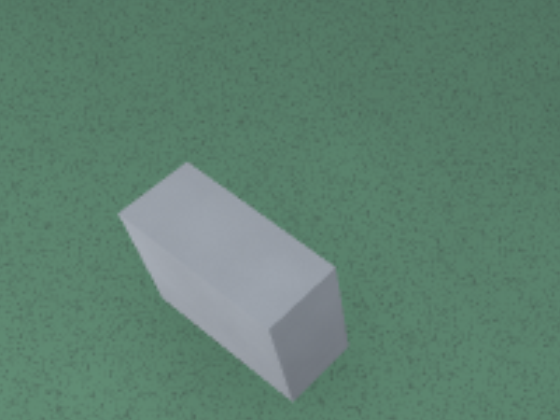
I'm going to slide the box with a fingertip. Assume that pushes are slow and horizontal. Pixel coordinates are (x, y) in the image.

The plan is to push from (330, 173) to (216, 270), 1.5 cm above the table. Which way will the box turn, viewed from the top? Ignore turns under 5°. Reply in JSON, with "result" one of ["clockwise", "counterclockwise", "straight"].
{"result": "counterclockwise"}
